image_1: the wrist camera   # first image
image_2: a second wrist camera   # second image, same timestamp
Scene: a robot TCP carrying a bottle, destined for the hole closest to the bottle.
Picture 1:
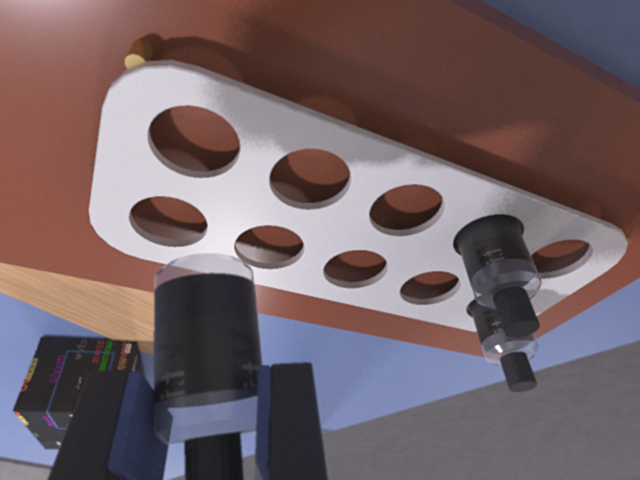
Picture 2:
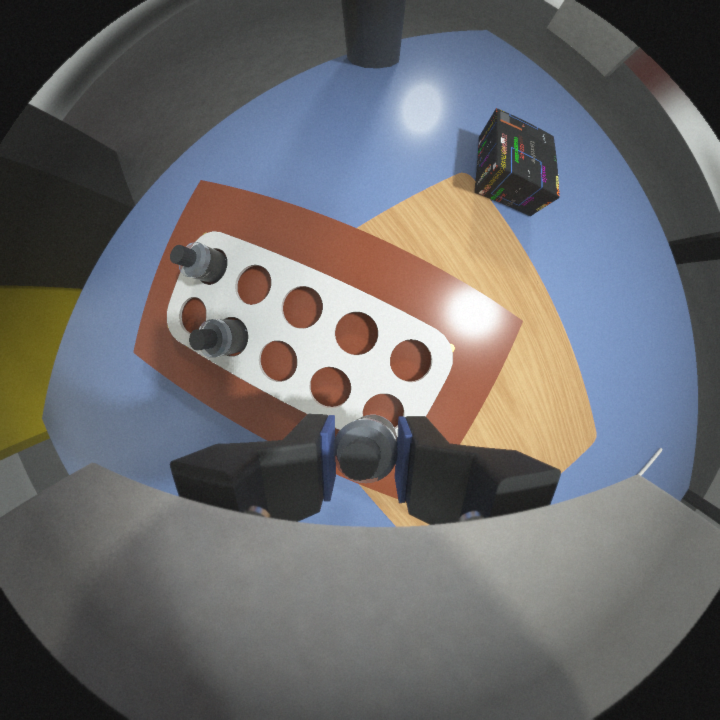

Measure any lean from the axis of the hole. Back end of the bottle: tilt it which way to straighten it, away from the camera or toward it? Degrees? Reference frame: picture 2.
Away from the camera, 16.3°
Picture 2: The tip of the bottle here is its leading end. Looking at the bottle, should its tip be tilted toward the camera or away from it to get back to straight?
toward
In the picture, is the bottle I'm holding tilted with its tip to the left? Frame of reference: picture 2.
No
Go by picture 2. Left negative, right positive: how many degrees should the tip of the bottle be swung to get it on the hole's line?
-3.7°
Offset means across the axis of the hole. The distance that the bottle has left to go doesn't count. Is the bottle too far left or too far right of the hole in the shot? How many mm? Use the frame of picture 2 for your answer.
Left, 7 mm
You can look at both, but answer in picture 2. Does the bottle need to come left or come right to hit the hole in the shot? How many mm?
Right, 7 mm
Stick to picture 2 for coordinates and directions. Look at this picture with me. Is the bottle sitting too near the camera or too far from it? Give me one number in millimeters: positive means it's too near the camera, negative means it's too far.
+3 mm
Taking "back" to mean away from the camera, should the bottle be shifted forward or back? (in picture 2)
back
